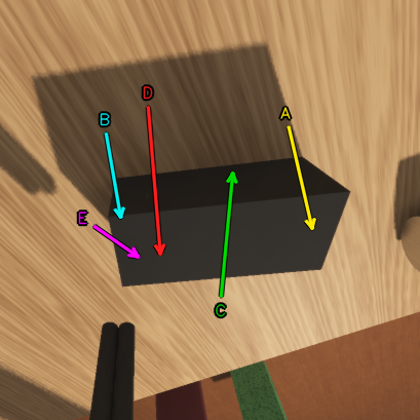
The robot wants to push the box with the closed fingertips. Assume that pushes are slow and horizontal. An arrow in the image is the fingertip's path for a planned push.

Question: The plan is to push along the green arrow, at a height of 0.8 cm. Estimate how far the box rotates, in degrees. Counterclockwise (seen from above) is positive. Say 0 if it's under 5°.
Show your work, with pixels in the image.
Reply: The push goes from (221, 296) to (232, 173).
In the image, it goes mostly up.
The center of mass is at (212, 221). Projected to the push's height, it's at (207, 209).
The push's line passes right of the center of mass.
Pushing up, right of the center of mass, turns it counterclockwise.
Answer: 38
